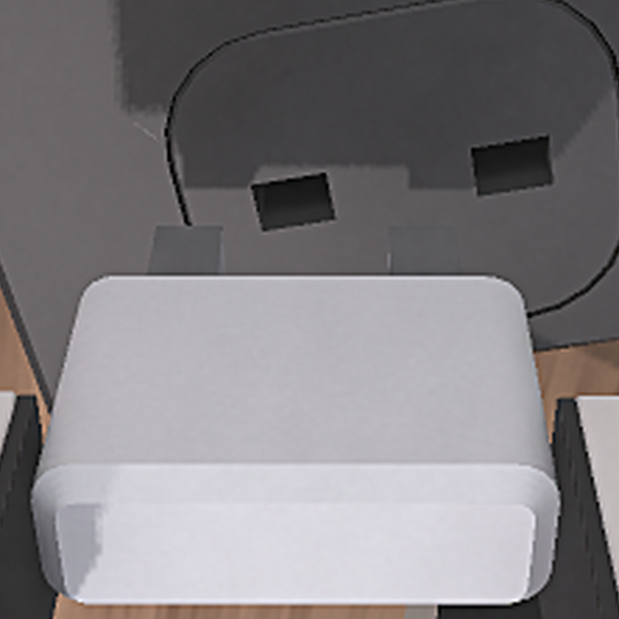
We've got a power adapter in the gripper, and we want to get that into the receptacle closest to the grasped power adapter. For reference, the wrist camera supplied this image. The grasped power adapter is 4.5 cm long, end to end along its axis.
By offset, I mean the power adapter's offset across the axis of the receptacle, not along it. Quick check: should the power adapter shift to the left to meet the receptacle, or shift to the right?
It should shift to the right.

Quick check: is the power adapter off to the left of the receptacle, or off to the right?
It's off to the left.

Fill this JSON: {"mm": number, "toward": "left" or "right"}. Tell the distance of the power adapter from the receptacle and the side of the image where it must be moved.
{"mm": 9.5, "toward": "right"}

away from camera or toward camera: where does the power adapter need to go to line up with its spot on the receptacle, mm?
toward camera, 1.7 mm

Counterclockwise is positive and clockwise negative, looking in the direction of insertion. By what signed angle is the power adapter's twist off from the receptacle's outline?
-11°
